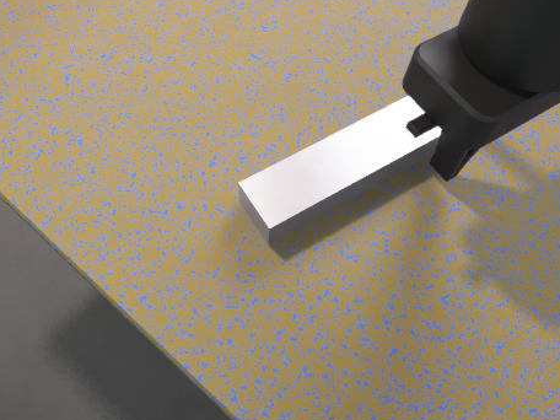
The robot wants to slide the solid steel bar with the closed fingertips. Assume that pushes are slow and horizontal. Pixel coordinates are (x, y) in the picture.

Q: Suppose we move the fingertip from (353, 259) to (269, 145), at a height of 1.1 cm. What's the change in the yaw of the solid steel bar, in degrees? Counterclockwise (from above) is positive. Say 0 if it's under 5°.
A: -41

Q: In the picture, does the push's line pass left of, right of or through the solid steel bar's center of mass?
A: Left of it
